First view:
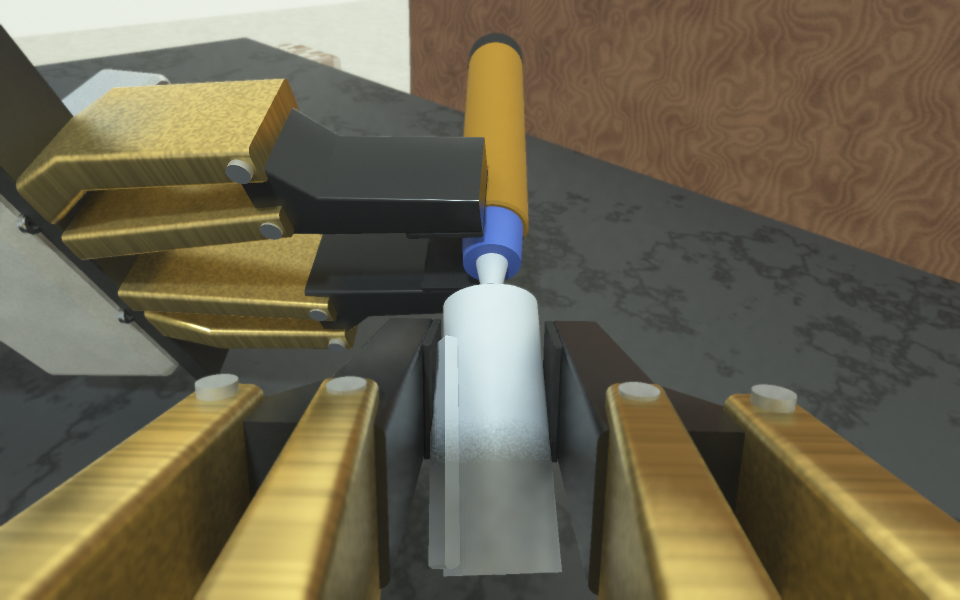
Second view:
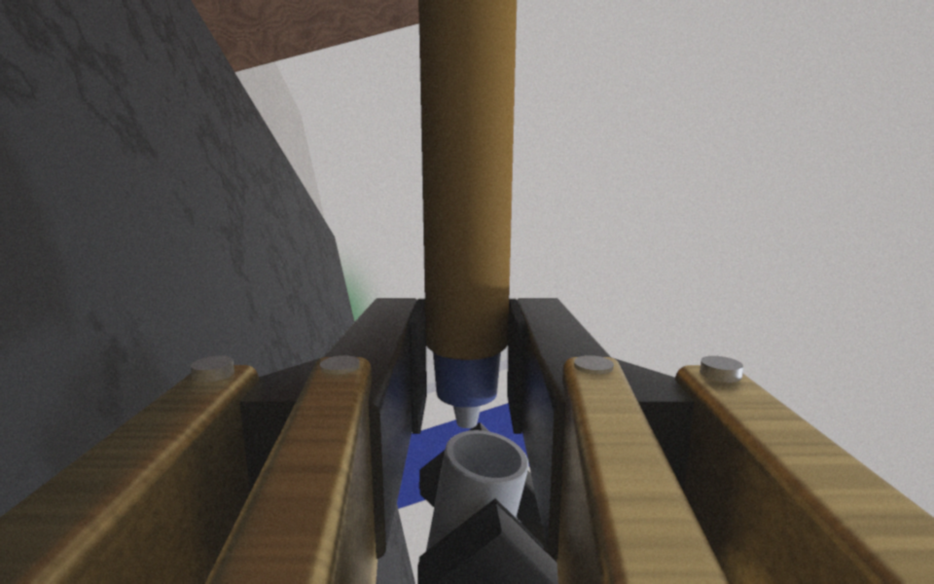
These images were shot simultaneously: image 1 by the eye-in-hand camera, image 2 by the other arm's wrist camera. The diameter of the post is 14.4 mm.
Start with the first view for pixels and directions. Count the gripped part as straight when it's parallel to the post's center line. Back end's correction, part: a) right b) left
b
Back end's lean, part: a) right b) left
a
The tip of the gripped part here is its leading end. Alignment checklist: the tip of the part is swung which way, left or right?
left
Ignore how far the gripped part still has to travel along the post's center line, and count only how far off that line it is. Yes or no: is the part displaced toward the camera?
Yes
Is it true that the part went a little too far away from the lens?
No
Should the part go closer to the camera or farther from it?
Farther
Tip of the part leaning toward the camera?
Yes
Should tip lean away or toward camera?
away
